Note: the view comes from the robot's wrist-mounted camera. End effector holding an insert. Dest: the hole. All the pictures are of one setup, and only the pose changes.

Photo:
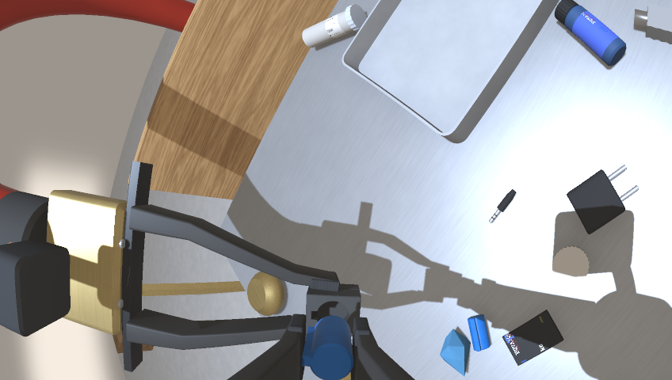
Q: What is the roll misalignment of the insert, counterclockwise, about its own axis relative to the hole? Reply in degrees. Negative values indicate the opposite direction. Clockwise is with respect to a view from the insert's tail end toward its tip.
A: 0
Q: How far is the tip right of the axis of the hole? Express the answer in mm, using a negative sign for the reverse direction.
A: 0.0
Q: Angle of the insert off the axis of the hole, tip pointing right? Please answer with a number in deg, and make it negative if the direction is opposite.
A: 0
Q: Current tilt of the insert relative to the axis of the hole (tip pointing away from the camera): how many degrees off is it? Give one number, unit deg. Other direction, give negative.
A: 0
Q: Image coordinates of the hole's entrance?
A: [332, 316]
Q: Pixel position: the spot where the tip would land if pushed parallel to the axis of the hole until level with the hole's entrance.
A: [332, 316]

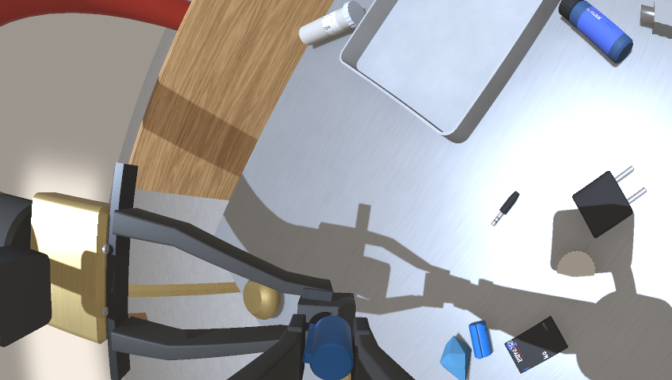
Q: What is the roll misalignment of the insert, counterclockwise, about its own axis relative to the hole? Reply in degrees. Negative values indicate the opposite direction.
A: -9
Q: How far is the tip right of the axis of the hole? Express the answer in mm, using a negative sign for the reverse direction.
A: 3.1
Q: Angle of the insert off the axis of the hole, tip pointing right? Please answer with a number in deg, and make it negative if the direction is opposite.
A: 0
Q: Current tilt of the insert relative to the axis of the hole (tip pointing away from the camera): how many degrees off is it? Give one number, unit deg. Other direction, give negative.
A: 0
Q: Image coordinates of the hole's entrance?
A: [325, 328]
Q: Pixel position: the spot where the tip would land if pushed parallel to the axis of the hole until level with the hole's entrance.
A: [332, 324]

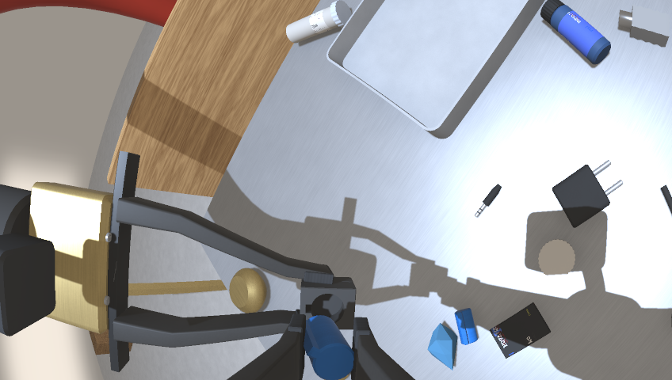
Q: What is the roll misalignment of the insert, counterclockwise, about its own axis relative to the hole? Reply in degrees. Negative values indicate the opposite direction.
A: -30
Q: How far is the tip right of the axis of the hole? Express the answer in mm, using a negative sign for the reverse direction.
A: -4.8
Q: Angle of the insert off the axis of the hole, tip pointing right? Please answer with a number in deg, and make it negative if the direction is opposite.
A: -9
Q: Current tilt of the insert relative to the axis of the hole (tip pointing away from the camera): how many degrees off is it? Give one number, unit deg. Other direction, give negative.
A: -1
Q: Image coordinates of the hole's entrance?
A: [327, 309]
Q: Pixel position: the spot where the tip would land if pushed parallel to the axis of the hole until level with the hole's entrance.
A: [318, 317]

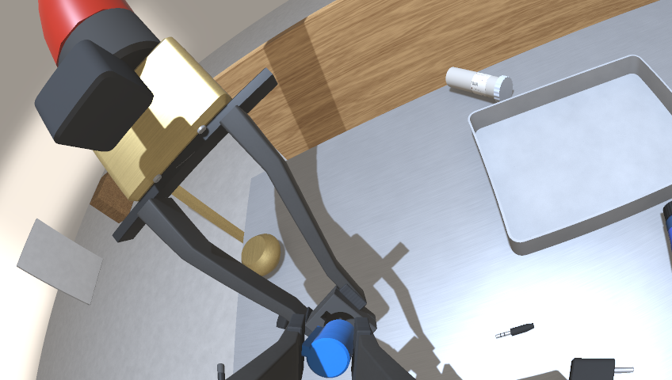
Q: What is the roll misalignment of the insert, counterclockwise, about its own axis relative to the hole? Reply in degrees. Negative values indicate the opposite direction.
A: 26
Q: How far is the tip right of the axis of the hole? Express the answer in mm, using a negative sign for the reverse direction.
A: 0.1
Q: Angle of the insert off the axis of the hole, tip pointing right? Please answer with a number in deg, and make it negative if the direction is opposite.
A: 5
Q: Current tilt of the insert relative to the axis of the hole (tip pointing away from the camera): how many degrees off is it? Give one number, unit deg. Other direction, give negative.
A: 3
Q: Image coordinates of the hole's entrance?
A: [340, 328]
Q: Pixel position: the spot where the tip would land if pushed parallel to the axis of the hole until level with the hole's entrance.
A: [340, 327]
